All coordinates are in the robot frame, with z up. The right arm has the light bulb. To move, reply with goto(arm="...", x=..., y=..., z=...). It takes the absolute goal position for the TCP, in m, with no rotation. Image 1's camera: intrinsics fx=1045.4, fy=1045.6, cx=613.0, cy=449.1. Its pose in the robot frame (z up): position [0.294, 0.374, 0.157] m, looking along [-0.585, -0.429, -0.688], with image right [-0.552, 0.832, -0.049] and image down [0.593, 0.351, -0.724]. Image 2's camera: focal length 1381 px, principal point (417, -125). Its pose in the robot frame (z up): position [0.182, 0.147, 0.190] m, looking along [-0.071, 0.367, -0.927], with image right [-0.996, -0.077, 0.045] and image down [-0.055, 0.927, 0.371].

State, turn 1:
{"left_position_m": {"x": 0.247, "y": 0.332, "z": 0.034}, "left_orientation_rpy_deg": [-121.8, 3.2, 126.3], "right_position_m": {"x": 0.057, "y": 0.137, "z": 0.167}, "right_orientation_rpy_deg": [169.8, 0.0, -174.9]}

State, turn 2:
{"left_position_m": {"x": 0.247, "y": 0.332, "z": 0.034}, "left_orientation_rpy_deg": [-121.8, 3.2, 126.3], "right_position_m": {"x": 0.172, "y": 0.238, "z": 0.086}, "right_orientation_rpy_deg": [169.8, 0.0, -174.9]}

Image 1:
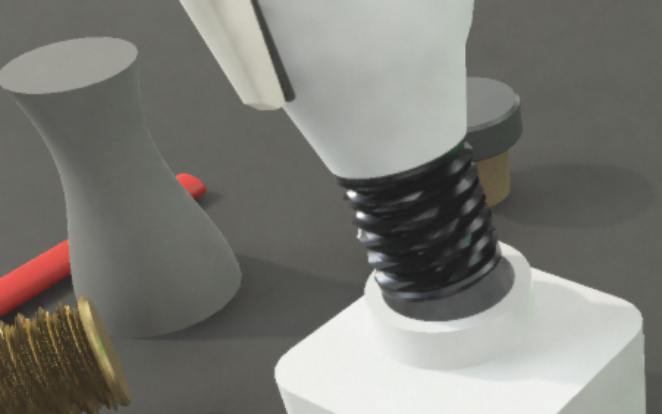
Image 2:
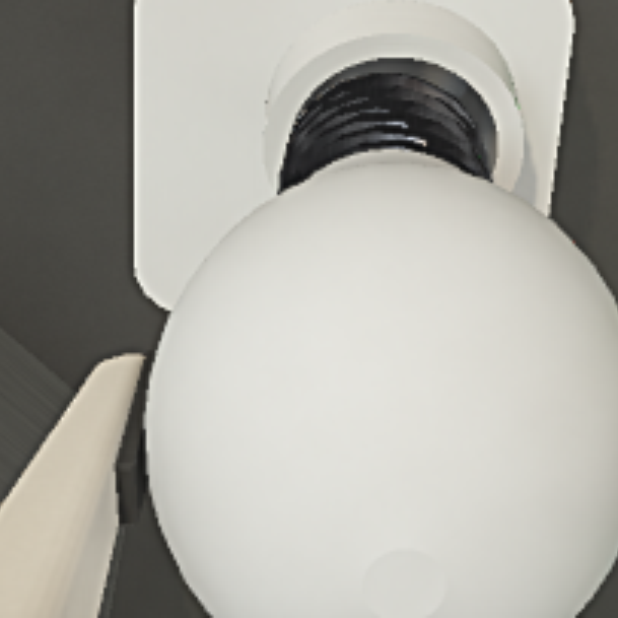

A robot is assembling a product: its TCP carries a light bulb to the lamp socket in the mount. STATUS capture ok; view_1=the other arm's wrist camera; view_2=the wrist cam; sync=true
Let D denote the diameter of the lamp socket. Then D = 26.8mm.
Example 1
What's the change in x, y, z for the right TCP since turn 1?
{"x": 0.115, "y": 0.101, "z": -0.081}
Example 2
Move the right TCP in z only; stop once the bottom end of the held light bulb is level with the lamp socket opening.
goto(arm="right", x=0.172, y=0.238, z=0.082)
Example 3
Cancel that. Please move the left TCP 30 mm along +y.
goto(arm="left", x=0.247, y=0.362, z=0.034)
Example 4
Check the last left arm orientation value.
[-121.8, 3.2, 126.3]
